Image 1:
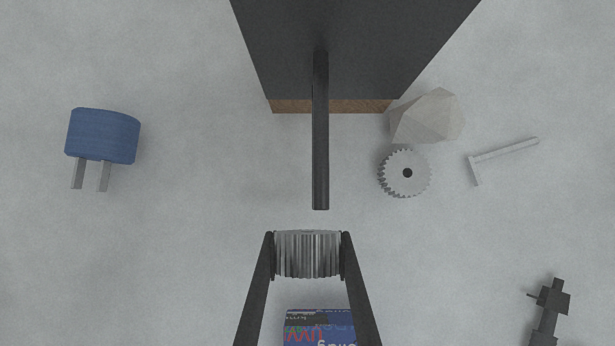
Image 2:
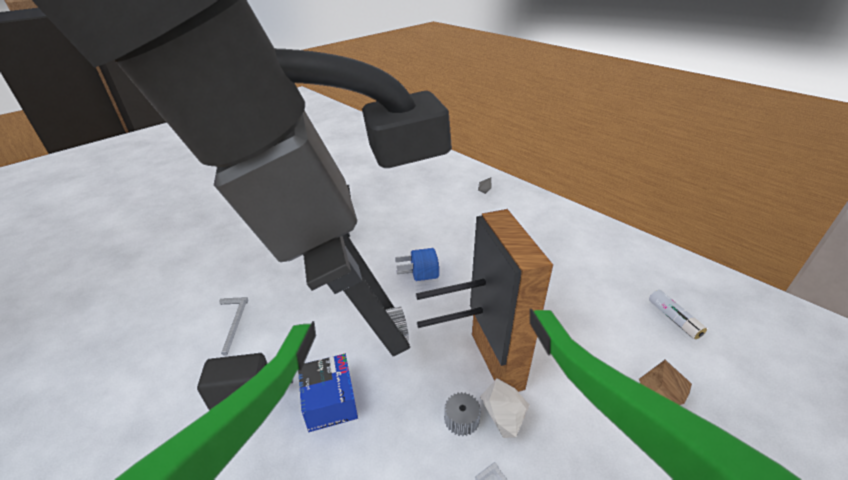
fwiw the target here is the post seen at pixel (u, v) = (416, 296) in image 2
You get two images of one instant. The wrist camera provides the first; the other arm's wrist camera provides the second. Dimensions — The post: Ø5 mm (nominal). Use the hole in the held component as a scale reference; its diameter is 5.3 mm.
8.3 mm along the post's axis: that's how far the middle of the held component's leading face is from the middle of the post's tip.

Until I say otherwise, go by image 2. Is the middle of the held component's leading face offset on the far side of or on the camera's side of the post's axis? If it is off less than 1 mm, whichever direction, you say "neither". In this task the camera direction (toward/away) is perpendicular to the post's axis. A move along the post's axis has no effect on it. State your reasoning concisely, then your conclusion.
Image 2: leading end at [404, 323], post at [416, 296]
Image 1: leading end at [307, 231], post at [321, 210]
Let g be the gap along the axis, d the offset away from image 2's camera, and s the offset downward in image 2
s ≈ 16.4 mm
In image 2 it looks 12.3 mm out along the axis: 0.98 g + 0.17 d = 12.3
In image 1 it looks -5.4 mm across the axis (right is positive): -0.71 d + 0.71 s = -5.4
Solving: g = 8.4 mm, d = 24.0 mm
Final answer: far side

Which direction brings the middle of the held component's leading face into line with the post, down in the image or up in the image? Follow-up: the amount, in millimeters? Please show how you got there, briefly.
Leading end at [404, 323], post at [416, 296]
Gap along the axis ≈ 8.3 mm
Pushed straight on, it lands at [415, 321]
Its miss has a component of 23.6 px down in the image
Scale that way ≈ 1.44 px/mm
Offset = 23.6 / 1.44 = 16.4 mm
Final answer: up, 16.4 mm
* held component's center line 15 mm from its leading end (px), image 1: [307, 271]
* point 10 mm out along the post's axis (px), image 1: [321, 243]
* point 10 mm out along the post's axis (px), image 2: [402, 299]
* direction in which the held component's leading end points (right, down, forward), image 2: [0.96, -0.19, 0.21]
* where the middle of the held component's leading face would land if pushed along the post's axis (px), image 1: [307, 210]

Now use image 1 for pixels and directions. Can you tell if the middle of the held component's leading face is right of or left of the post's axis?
left

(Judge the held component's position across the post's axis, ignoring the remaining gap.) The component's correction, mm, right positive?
4.7 mm
